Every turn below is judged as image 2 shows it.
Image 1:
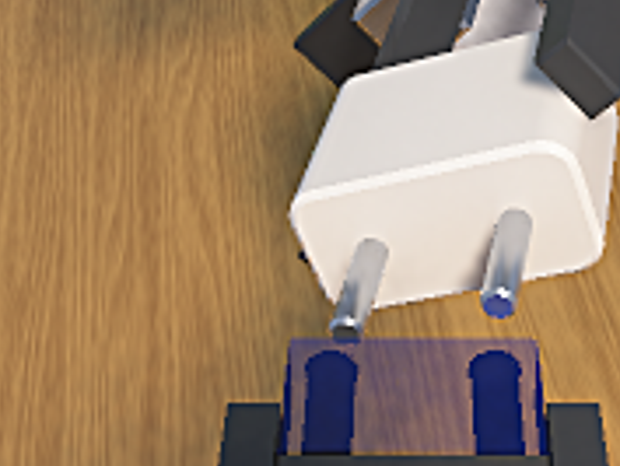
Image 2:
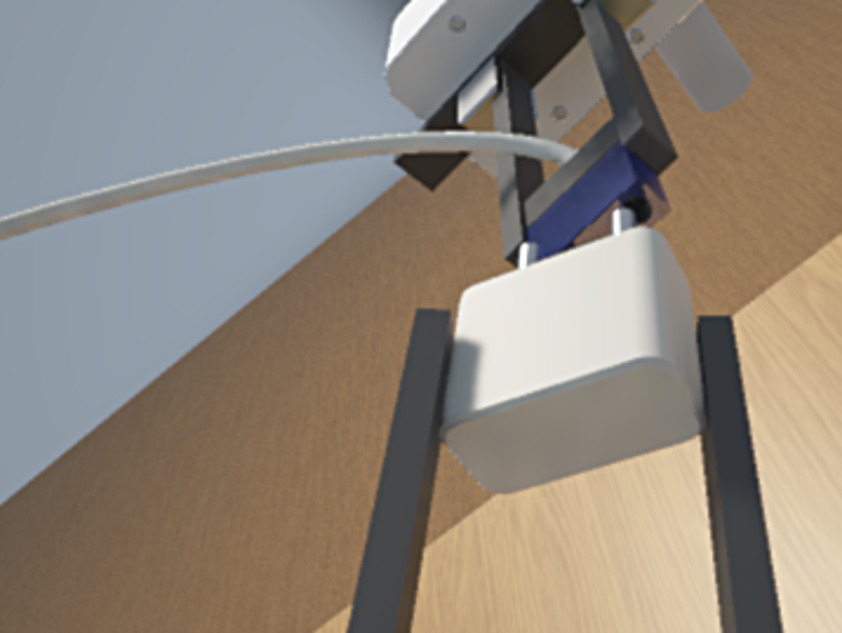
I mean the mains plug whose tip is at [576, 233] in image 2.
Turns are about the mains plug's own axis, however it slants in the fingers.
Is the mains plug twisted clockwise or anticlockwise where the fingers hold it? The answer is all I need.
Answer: anticlockwise
